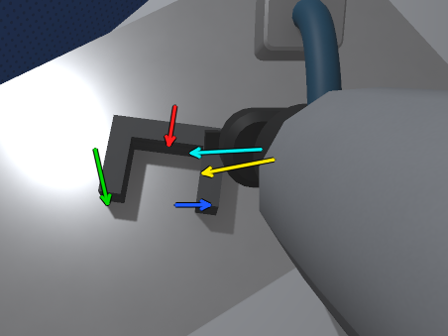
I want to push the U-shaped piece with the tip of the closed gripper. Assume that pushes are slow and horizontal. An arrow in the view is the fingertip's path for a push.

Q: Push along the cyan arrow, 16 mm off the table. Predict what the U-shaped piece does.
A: It slides along with almost no turn.
